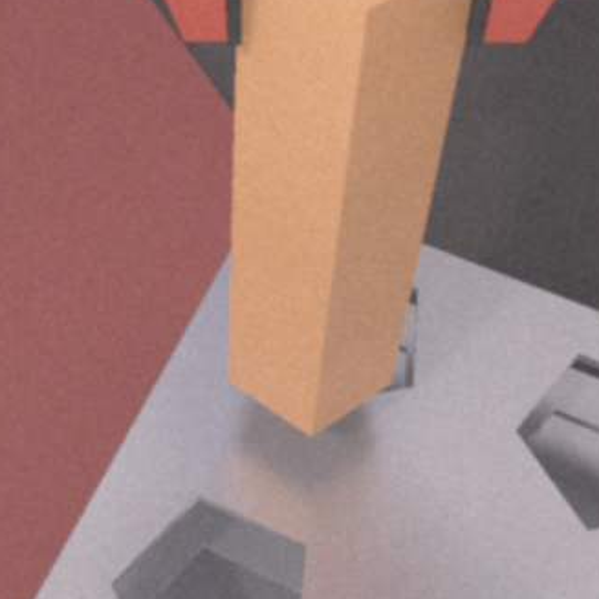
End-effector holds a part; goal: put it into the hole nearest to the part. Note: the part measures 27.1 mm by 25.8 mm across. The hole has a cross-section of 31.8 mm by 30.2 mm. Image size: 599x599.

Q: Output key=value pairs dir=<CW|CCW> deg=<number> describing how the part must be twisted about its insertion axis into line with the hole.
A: dir=CW deg=25
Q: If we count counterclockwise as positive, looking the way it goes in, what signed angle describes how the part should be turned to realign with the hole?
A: -25°
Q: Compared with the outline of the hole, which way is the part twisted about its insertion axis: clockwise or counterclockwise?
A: It's twisted counterclockwise.
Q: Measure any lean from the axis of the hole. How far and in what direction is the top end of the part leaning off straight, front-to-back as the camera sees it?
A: 4° away from the camera
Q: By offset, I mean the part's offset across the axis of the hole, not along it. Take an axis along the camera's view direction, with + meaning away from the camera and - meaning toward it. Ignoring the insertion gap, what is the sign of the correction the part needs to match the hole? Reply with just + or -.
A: +
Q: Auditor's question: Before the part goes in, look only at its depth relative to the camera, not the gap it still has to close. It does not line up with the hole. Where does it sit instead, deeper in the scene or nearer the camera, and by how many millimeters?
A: Nearer the camera, 13 mm
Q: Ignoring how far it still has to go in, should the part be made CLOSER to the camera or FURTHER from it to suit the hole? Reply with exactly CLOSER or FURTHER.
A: FURTHER
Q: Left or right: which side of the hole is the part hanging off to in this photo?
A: left
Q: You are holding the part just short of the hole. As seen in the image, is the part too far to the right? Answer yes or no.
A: No
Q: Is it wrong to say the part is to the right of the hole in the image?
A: Yes
